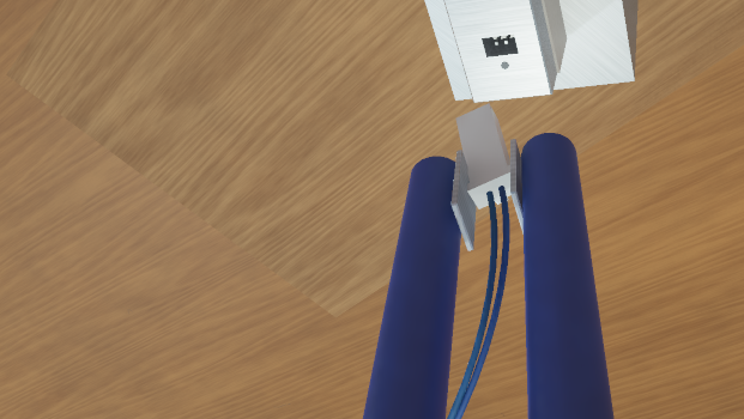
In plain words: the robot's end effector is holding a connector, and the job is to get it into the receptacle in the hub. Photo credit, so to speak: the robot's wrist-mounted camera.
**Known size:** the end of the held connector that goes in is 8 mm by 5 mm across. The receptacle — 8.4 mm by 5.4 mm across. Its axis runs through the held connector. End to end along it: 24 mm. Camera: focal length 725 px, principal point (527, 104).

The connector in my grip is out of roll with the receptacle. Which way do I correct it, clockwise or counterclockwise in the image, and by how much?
Clockwise, by 10°.
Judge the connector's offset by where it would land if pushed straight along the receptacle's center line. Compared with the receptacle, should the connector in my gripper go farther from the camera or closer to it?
It should go closer to the camera.
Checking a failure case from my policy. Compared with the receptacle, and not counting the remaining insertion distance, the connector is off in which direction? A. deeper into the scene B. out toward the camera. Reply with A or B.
A
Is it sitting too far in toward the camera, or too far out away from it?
Too far out away from it
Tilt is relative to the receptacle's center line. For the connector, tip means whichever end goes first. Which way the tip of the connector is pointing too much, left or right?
It points too much to the left.
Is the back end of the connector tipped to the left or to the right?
right
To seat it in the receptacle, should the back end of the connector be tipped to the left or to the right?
left
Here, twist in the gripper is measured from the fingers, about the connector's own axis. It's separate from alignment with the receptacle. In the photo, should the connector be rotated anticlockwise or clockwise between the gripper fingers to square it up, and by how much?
It should be rotated 8° clockwise between the fingers.
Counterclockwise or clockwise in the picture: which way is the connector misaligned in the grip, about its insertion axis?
counterclockwise
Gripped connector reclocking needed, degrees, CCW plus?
-8°
